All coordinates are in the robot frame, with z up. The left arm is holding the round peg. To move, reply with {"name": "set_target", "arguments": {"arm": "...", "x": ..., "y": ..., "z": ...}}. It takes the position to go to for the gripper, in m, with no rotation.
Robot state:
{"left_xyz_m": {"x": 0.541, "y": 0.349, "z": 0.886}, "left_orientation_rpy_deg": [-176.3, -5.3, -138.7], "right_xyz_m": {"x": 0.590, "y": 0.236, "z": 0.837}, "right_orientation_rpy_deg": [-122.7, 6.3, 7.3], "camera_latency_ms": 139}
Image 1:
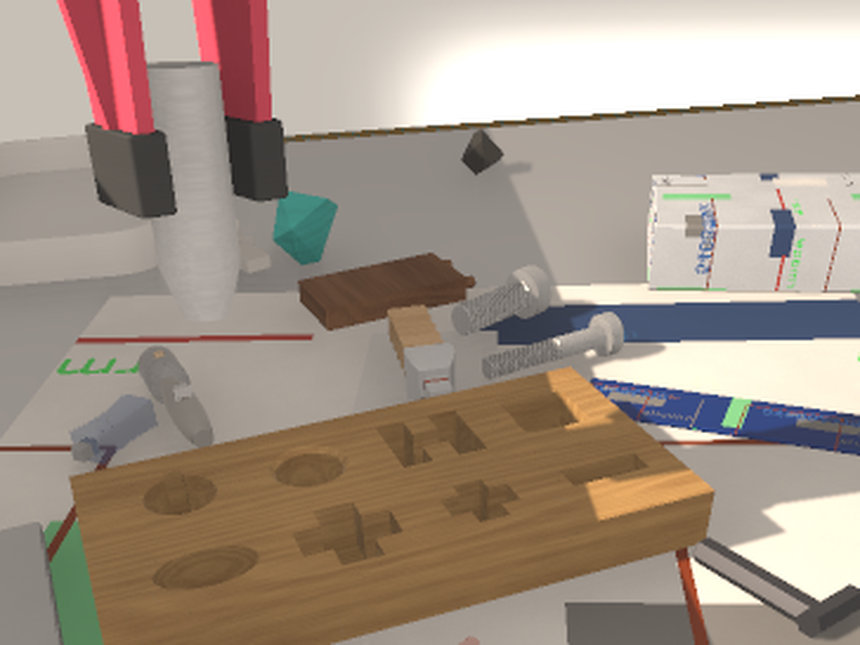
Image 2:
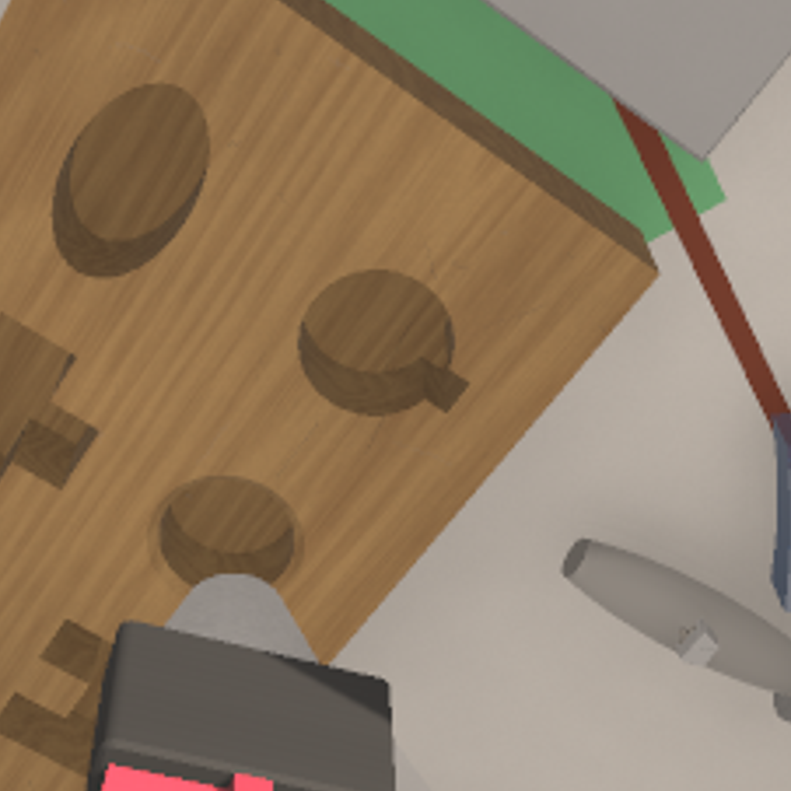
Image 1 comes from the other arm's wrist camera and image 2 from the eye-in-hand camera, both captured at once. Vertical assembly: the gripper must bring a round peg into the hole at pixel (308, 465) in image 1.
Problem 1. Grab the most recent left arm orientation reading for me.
[-176.3, -5.3, -138.7]
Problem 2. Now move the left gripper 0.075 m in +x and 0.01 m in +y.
{"name": "set_target", "arguments": {"arm": "left", "x": 0.616, "y": 0.359, "z": 0.886}}
